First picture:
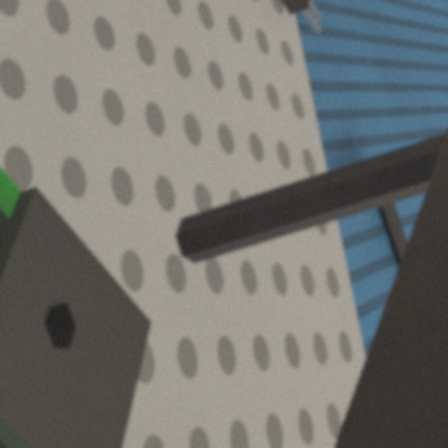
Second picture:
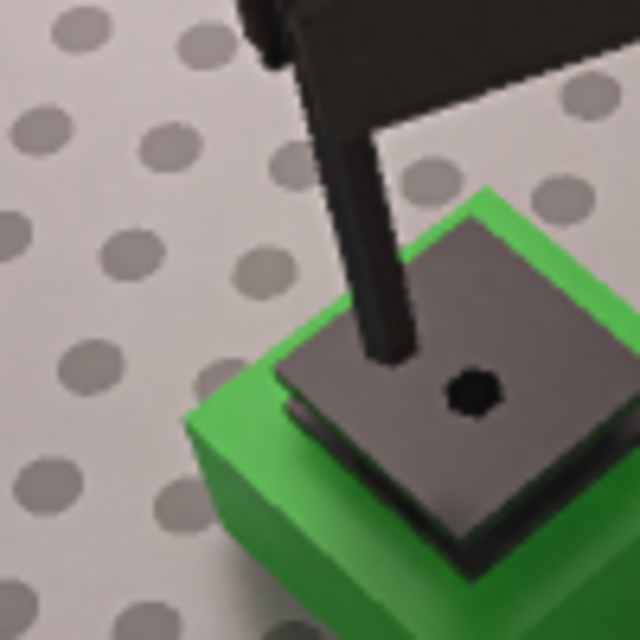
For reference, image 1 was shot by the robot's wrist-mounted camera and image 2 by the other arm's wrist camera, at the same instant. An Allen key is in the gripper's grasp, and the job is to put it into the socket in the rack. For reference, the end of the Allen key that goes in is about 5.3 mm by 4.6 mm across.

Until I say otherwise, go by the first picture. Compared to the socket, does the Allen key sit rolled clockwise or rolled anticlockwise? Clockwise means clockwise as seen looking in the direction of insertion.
clockwise
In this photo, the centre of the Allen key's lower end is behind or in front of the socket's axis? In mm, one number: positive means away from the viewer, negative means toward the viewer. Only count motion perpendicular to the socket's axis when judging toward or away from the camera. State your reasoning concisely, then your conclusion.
The first picture: tip at [185, 241], socket at [60, 324]
The second picture: tip at [392, 345], socket at [474, 392]
Let g be the gap along the axis, d the offset away from the first picture's camera, and s the offset downward in the first picture
s ≈ -4.9 mm
In the first picture it looks 15.2 mm out along the axis: 0.81 g + 0.58 d + 0.01 s = 15.2
In the second picture it looks -6.1 mm across the axis (right is positive): -0.98 d + 0.22 s = -6.1
Solving: g = 15.2 mm, d = 5.1 mm
Answer: 5.1
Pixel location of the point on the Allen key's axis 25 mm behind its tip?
[381, 179]
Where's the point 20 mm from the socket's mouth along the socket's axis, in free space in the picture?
[212, 281]
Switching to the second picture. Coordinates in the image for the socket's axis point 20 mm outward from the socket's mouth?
[448, 266]
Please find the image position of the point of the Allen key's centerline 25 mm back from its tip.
[350, 172]
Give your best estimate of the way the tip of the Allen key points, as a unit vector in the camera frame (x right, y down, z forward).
[-0.01, 0.51, 0.86]
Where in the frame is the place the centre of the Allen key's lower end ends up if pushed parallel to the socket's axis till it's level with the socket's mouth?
[414, 437]
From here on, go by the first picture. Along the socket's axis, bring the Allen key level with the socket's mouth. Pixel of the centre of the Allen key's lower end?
[77, 273]
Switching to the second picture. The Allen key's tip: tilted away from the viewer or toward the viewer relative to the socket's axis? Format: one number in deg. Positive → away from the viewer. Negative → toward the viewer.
1
